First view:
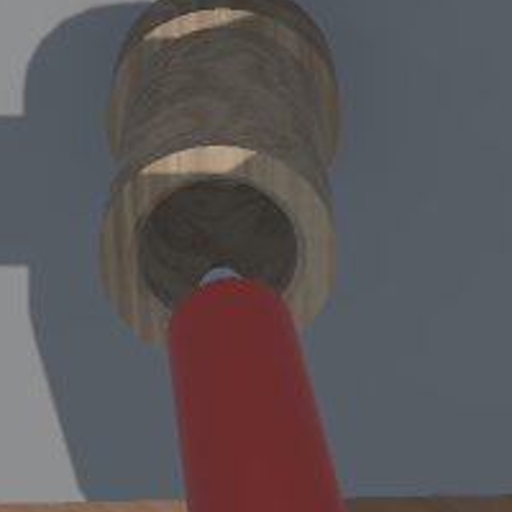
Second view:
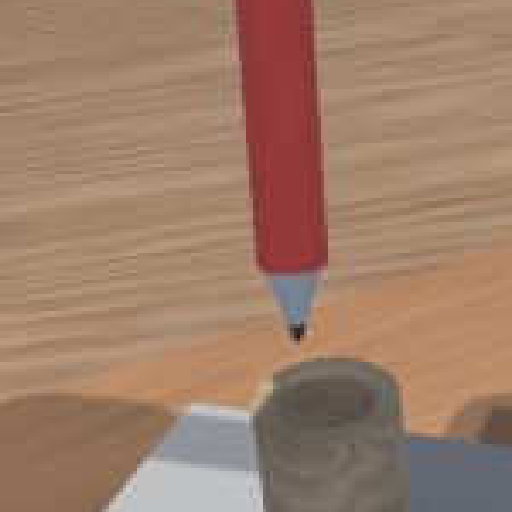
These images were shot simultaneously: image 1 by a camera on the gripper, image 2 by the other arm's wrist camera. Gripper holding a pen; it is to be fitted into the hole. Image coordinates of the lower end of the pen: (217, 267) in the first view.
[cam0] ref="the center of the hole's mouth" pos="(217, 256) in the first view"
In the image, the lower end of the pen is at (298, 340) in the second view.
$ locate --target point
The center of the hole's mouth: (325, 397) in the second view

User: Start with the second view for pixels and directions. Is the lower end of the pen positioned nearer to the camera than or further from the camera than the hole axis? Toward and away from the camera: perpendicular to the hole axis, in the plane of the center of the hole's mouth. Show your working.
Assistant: The second view: leading end at (298, 340), hole at (325, 397)
The first view: leading end at (217, 267), hole at (217, 256)
Let g be the gap along the axis, d the offset away from the second view's camera, and s the offset to the right in the second view
s ≈ -2.9 mm
In the second view it looks 8.4 mm out along the axis: 0.84 g + 0.55 d = 8.4
In the first view it looks 0.0 mm across the axis (right is positive): 0.88 d + 0.48 s = 0.0
Solving: g = 9.0 mm, d = 1.6 mm
Answer: Further
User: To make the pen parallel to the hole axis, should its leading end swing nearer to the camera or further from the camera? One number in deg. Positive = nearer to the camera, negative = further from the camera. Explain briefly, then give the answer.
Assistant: If it were straight, the pen would be seen about 59° from end-on
It's seen about 65° from end-on
Its rear end leans 65 - 59 = 6° further from the camera, so its leading end points nearer to the camera
Answer: -6
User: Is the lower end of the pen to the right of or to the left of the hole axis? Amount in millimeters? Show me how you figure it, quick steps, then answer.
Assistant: Leading end at (298, 340), hole at (325, 397)
Gap along the axis ≈ 9.0 mm
Pushed straight in, it lands at (304, 394)
Its miss has a component of 20.5 px to the left
Scale that way ≈ 6.99 px/mm
Offset = 20.5 / 6.99 = 2.9 mm
Answer: Left, 2.9 mm
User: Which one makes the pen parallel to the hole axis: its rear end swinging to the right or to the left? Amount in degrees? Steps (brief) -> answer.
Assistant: Leading end at (298, 340)
30 mm back along its center line: (283, 138)
If it were straight, that would be at (274, 147)
The difference has a component of 9.5 px to the right
At about 7.5 px/mm, that's 9.5 / 7.5 = 1.3 mm
Its rear end leans asin(1.3 / 30) = 2° that way, so its leading end points to the left
Answer: Left, 2°
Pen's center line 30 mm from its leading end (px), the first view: (255, 459)
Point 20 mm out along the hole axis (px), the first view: (213, 367)
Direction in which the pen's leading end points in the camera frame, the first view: [-0.12, -0.31, 0.94]
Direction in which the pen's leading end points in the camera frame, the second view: [0.04, 0.94, 0.34]
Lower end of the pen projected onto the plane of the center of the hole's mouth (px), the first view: (219, 223)
